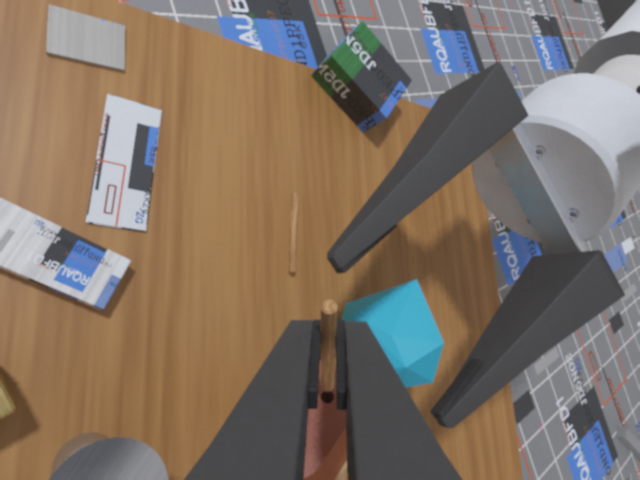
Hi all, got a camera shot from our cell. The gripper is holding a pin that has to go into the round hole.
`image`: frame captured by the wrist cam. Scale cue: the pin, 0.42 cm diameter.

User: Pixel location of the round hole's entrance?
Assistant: (327,396)
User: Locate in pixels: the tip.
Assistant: (327,386)
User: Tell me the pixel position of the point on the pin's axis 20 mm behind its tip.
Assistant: (328,356)
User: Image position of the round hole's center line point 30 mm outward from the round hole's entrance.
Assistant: (328,353)
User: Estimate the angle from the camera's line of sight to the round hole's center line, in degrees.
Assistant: 23
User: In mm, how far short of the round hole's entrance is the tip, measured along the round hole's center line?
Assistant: 8.0 mm
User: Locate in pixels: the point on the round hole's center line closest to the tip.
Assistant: (327,386)
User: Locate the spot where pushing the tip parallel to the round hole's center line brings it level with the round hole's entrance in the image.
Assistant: (327,396)
